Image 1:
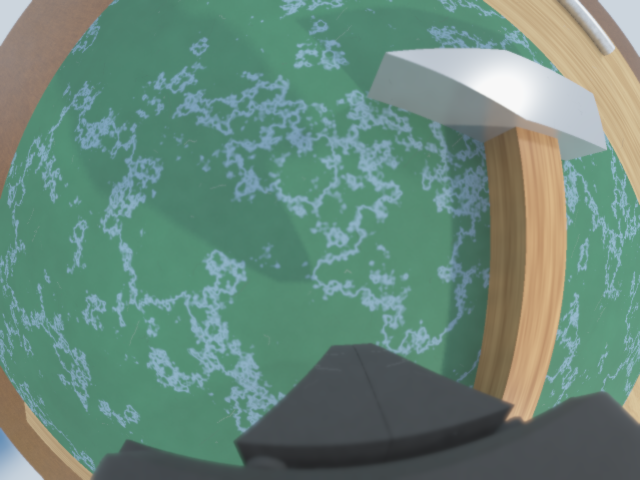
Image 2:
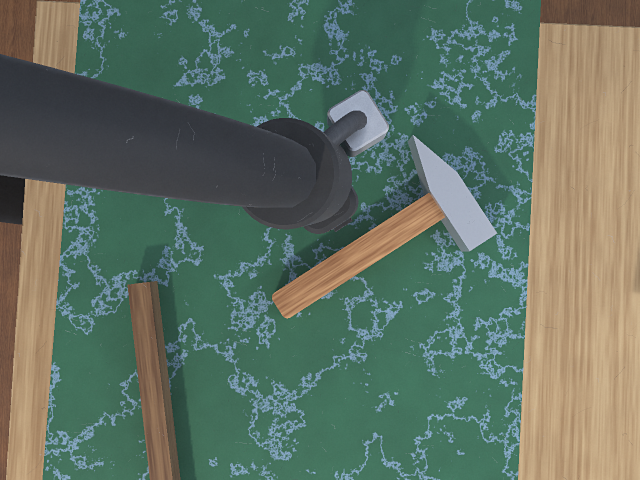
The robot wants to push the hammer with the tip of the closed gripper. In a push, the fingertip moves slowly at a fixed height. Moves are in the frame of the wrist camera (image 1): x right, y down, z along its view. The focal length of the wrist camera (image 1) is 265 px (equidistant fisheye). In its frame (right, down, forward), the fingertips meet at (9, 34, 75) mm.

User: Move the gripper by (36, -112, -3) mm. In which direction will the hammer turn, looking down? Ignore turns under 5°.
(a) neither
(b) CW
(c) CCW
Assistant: b

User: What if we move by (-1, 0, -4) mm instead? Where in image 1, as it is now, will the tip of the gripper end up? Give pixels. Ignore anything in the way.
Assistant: (348, 358)

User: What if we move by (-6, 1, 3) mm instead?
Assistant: (330, 352)

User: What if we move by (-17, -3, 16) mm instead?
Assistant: (298, 326)
